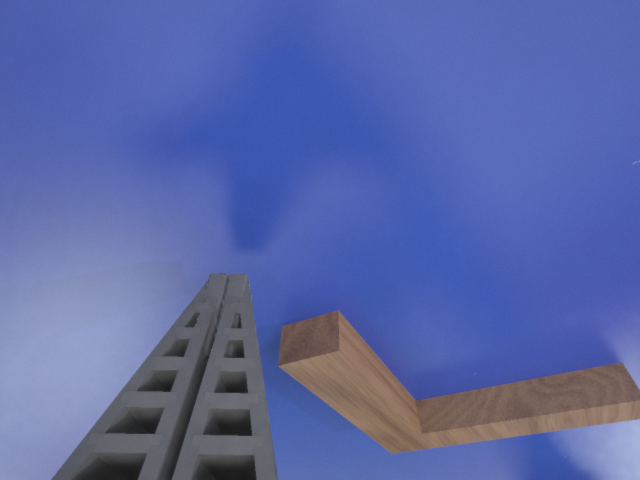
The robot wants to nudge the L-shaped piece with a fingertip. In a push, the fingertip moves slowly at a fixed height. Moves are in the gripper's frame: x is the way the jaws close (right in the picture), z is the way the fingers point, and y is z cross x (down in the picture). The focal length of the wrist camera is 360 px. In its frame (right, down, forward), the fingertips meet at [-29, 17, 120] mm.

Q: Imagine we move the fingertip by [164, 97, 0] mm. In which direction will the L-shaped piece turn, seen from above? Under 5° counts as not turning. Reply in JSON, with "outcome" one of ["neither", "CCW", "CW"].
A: {"outcome": "CW"}
